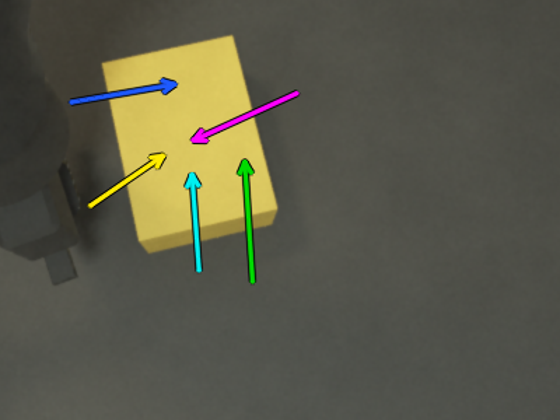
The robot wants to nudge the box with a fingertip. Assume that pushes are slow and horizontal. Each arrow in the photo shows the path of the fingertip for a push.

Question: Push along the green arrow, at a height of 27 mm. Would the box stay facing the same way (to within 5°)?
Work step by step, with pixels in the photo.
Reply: The push goes from [252, 281] to [244, 161].
In the photo, it goes mostly up.
The center of mass is at [189, 146].
The push's line passes right of the center of mass.
Pushing up, right of the center of mass, turns it counterclockwise.
Answer: No.
